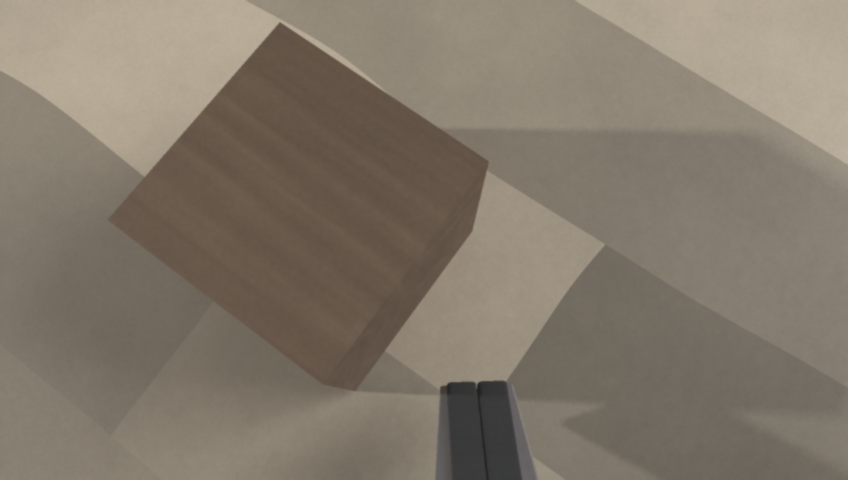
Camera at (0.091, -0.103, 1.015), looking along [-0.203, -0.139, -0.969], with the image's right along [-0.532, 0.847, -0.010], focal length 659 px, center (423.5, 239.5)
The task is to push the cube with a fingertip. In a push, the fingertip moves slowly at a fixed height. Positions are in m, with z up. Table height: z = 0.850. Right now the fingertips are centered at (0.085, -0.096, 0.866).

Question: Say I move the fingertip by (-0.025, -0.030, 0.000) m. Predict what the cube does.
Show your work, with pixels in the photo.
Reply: The push goes from (476, 399) to (421, 235).
In the photo, it goes mostly up.
The center of mass is at (321, 226). Projected to the push's height, it's at (327, 236).
The push's line passes right of the center of mass.
Pushing up, right of the center of mass, turns it counterclockwise.
Answer: It slides, and turns counterclockwise by about 15° (seen from above).

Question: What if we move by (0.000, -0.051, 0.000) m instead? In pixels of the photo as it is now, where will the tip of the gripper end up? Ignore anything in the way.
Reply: (284, 277)

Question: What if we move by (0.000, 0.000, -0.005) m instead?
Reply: (474, 399)
